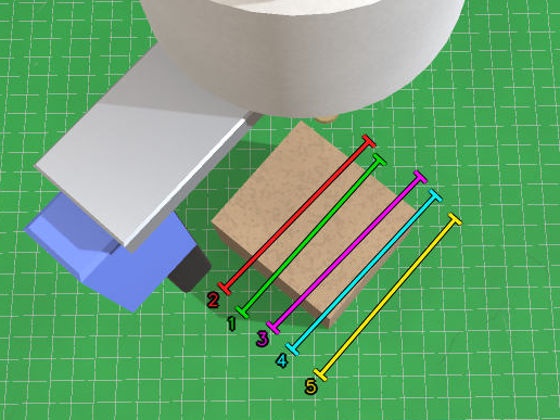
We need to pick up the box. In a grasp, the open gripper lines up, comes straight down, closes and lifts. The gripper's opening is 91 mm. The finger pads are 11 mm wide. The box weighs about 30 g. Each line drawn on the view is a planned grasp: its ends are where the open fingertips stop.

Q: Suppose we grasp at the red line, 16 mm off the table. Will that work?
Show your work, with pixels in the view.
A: Open fingertips: [224, 288] and [369, 141]
Way in: clear.
The fingers overlap it by 17 mm from their tips.
Width at the pads: 57 mm
Once gripped, the pads press on it head-on.
Weight: about 30 g
Center of mass: [315, 227], 10 mm horizontally from the middle of where it's gripped
The pads can hold that.
Answer: Yes
